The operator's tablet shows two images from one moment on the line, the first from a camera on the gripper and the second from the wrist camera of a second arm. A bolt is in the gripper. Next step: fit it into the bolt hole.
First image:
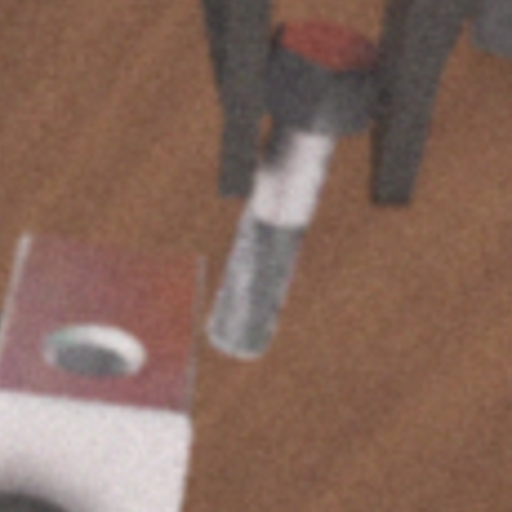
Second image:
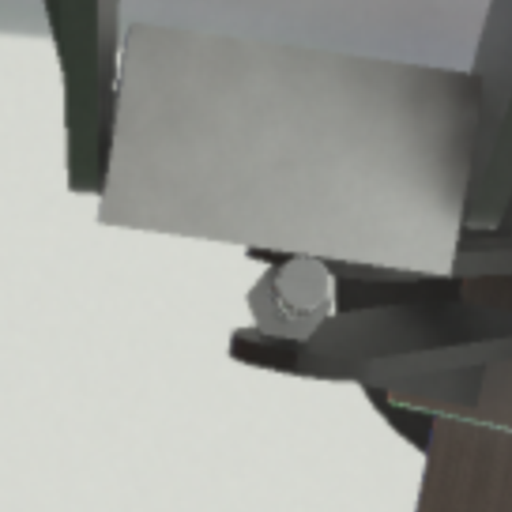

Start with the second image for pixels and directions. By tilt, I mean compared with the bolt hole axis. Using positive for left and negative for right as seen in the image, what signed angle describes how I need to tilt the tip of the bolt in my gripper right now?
-4°

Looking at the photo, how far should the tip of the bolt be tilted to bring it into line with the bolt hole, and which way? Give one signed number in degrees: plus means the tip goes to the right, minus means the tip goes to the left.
4°

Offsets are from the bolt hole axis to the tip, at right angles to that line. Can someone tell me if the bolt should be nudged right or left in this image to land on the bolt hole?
It should be nudged right.

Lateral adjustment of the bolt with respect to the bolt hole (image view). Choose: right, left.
Right

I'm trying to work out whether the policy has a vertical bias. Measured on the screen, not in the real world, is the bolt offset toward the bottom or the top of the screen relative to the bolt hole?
Bottom

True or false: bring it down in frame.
False

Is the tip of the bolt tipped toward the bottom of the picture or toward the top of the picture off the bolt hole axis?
Up

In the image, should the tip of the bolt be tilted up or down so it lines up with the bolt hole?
down
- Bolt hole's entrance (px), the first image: (92, 351)
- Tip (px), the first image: (237, 338)
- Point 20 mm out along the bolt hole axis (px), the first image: (115, 154)
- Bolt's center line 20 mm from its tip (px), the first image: (297, 152)
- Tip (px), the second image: (303, 283)
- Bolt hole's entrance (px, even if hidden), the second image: (329, 162)
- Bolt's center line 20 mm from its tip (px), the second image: (292, 297)
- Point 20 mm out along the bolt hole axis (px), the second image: (303, 165)
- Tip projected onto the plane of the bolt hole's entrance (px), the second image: (307, 284)
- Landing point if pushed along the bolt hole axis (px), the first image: (232, 368)

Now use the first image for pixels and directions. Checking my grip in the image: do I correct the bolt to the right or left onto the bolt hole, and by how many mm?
Left, 13.1 mm

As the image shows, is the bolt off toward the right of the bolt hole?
Yes
